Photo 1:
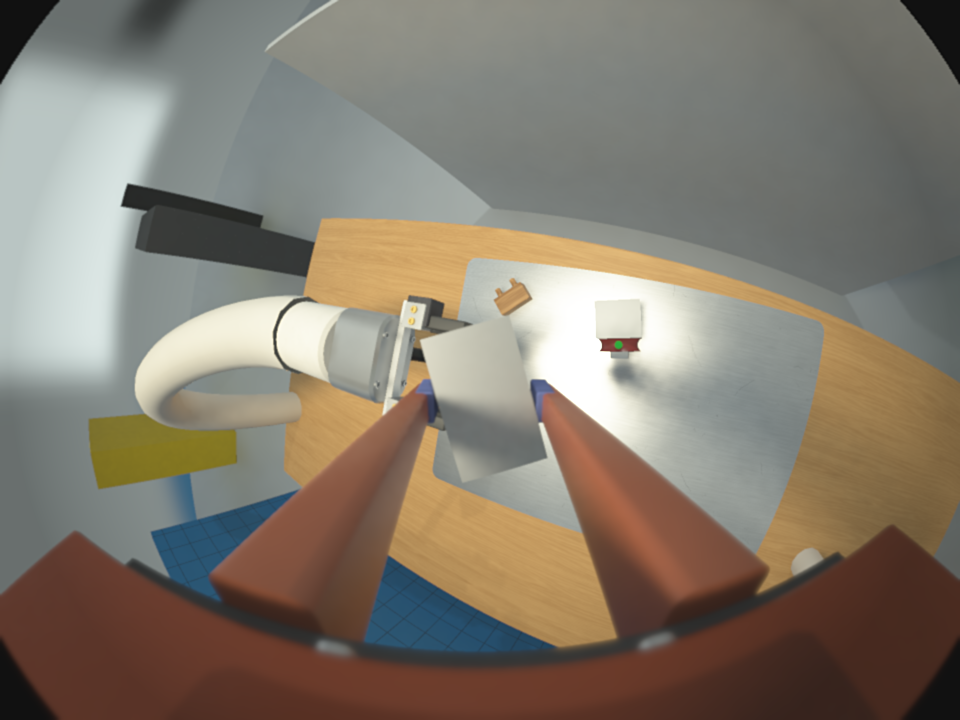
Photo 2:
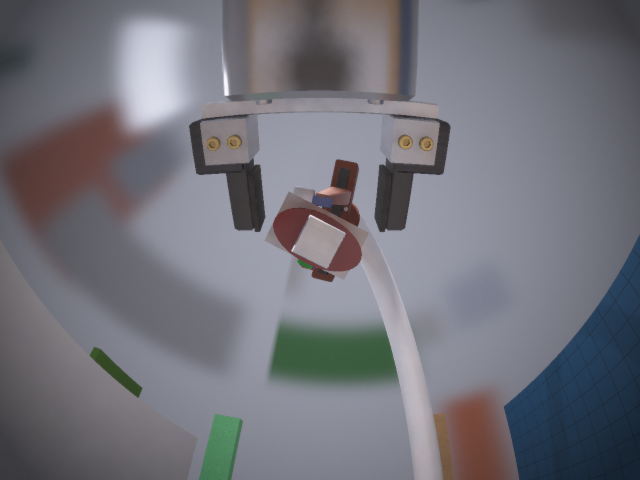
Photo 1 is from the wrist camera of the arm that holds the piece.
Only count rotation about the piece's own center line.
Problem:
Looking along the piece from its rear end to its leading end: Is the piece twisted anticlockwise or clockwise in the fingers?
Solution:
anticlockwise

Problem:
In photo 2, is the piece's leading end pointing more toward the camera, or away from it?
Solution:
toward

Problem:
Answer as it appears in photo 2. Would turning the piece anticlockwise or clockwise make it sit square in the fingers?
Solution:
anticlockwise

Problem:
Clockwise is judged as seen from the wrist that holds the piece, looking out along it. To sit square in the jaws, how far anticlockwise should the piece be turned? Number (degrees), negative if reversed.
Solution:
-16
